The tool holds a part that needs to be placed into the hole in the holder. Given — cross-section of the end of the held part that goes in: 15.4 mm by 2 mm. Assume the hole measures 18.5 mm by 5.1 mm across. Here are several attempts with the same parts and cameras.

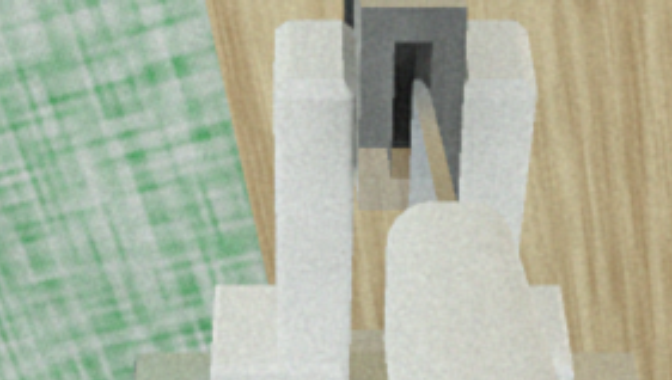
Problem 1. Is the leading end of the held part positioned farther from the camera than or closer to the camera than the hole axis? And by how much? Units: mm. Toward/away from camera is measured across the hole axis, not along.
0.2 mm farther
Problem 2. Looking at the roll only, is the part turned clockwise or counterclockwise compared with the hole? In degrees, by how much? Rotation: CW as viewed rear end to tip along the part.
0°
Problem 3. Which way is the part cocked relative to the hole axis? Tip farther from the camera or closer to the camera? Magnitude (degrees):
0°
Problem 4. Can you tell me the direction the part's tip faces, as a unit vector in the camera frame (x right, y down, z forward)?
[0.00, -0.51, 0.86]
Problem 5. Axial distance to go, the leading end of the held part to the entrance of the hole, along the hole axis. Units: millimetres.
9.6 mm

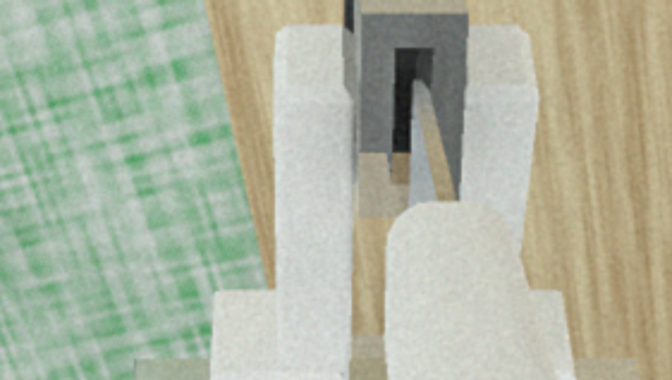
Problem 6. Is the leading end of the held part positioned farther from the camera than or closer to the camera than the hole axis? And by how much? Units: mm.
0.0 mm
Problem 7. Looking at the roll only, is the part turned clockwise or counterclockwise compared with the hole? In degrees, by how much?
0°
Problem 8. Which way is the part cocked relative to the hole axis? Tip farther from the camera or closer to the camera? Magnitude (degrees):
0°
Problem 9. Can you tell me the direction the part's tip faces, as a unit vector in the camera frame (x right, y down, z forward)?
[0.00, -0.51, 0.86]
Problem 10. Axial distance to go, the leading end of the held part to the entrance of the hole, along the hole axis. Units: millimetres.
7.5 mm
